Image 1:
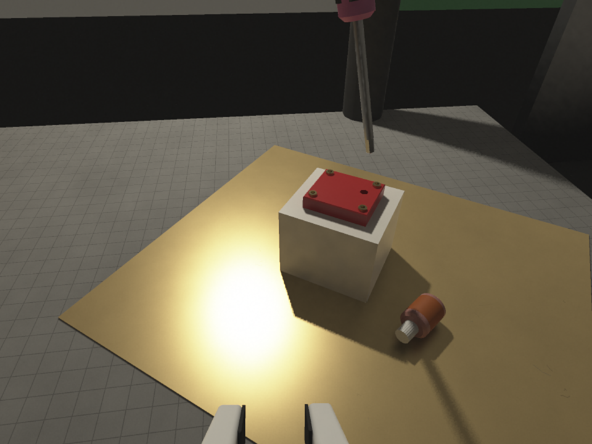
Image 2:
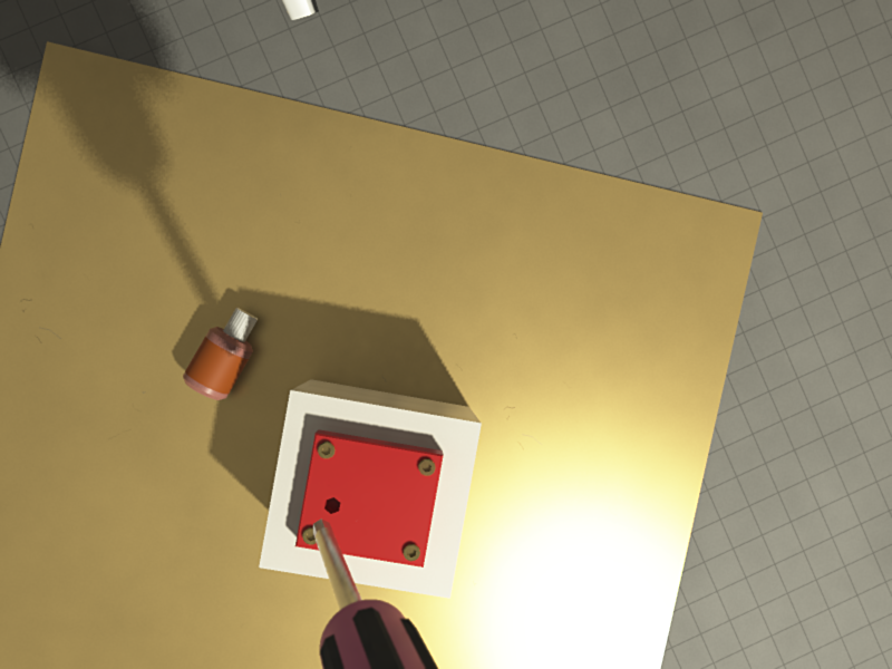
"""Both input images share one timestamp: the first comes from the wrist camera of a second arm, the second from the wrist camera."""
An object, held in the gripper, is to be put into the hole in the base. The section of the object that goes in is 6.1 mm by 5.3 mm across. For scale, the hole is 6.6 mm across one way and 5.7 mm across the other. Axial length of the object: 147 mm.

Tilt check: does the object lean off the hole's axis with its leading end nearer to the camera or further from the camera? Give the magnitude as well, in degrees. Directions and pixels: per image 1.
nearer, 4 degrees
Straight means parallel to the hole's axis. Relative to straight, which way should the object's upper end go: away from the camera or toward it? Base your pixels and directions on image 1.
Its upper end should go toward the camera.
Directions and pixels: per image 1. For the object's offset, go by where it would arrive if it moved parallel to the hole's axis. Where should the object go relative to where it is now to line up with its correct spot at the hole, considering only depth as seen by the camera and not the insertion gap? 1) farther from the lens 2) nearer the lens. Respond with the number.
1
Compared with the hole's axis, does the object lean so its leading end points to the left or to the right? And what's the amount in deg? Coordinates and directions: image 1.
right, 13 degrees
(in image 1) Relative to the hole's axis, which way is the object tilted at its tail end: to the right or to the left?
left
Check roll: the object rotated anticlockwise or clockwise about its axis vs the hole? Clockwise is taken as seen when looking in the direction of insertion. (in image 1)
anticlockwise
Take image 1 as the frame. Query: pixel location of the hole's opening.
(364, 192)
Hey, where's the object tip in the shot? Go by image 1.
(370, 151)
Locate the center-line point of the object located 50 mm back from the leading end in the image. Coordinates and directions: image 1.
(363, 77)
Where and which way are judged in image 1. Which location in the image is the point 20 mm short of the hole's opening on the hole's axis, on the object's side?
(367, 168)
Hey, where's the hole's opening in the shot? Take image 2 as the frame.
(332, 505)
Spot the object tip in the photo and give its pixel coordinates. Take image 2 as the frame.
(321, 527)
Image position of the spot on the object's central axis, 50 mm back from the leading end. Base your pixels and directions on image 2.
(343, 584)
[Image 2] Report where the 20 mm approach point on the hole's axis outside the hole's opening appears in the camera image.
(326, 518)
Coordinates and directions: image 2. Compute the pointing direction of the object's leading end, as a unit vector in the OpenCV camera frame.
[-0.27, -0.07, 0.96]
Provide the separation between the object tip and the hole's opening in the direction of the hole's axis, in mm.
34.0 mm
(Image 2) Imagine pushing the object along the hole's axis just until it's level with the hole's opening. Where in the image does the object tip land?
(331, 503)
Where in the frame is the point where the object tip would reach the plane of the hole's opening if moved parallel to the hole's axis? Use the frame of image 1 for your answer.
(364, 192)
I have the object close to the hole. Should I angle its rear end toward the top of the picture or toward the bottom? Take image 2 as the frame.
Top
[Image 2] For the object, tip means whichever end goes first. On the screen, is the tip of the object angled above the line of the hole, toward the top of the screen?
Yes
